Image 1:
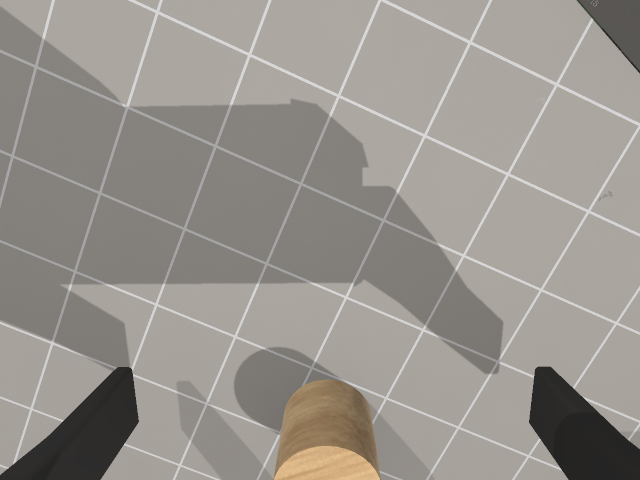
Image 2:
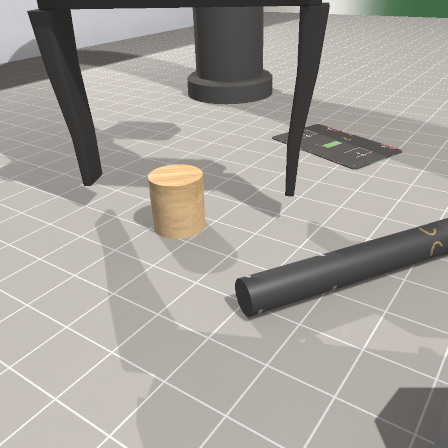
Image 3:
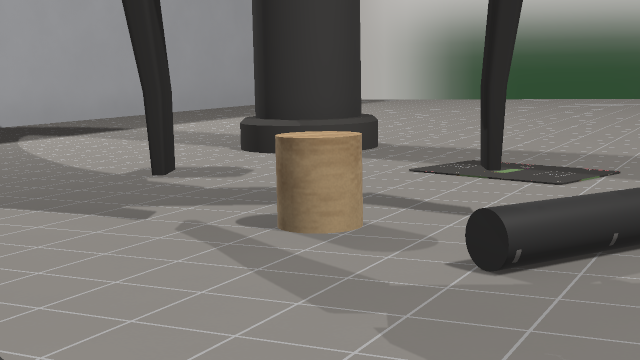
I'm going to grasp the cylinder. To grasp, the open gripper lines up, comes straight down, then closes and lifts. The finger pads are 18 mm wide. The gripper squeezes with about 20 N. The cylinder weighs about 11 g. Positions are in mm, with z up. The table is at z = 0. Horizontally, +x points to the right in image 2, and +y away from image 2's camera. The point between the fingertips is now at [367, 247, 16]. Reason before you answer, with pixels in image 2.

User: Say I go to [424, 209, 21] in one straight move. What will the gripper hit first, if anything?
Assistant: Path of the gripper's tip: [188, 184] to [300, 205]
Height above the table: 16 mm to 21 mm
After 44 mm, a finger hits the cylinder at [152, 192].
Answer: The cylinder
